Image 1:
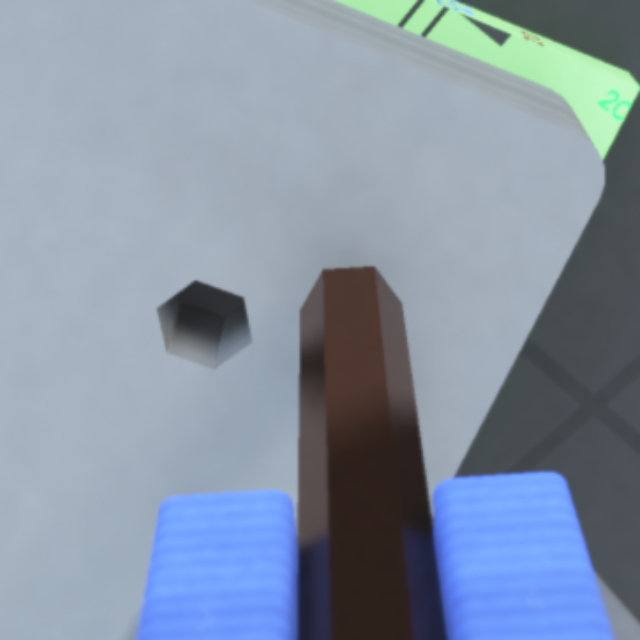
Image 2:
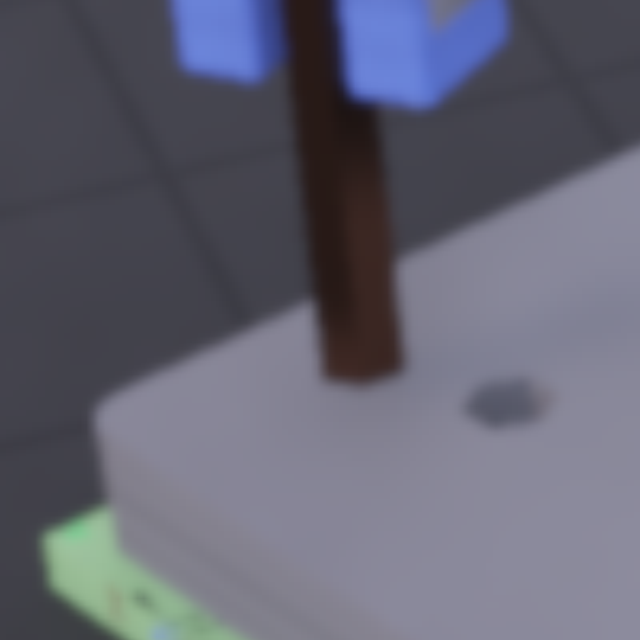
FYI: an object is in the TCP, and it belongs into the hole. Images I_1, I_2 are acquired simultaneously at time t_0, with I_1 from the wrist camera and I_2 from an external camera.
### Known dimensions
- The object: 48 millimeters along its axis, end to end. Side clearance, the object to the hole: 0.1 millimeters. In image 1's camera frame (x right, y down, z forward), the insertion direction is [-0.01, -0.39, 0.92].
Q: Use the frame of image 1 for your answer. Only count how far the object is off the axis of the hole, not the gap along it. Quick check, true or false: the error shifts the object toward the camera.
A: True
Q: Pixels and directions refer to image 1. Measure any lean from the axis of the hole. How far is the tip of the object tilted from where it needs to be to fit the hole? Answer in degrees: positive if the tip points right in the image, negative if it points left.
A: -2.1°
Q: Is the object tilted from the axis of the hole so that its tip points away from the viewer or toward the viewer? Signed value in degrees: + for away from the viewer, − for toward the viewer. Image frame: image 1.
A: -3.7
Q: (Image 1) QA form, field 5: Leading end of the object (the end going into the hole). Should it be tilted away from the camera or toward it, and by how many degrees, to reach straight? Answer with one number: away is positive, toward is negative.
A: 3.7°
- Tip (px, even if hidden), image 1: [351, 303]
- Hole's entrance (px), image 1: [204, 325]
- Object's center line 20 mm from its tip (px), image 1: [360, 460]
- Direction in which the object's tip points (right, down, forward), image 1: [-0.04, -0.46, 0.89]
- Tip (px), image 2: [364, 368]
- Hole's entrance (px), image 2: [510, 402]
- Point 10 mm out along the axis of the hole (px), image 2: [498, 299]
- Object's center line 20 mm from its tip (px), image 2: [340, 151]
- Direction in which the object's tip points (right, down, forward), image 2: [0.07, 0.88, 0.47]
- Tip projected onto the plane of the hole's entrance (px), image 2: [367, 392]
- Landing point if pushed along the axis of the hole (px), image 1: [350, 290]
